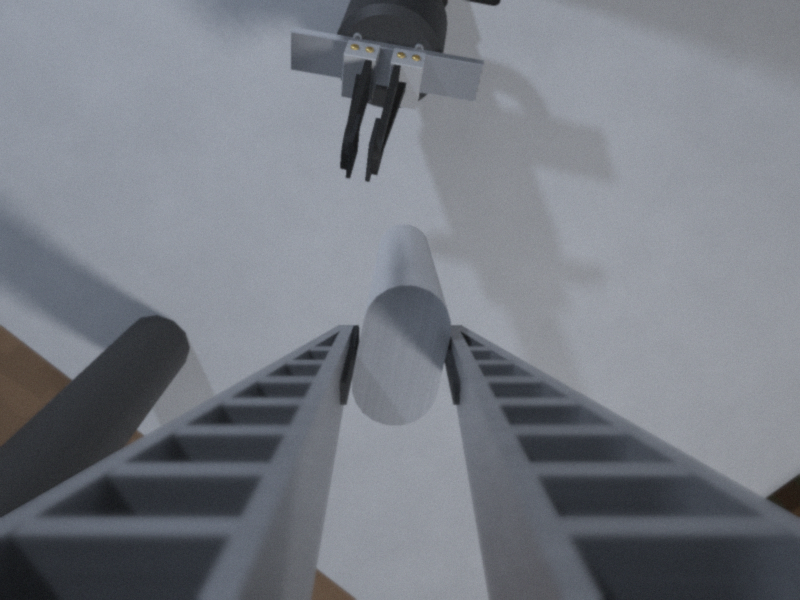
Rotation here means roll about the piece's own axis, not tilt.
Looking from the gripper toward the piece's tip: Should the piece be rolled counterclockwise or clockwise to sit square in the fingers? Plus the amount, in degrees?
Counterclockwise, 11°

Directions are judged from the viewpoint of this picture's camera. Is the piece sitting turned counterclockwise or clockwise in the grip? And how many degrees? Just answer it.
Clockwise, 11°

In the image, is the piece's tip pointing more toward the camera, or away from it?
Away
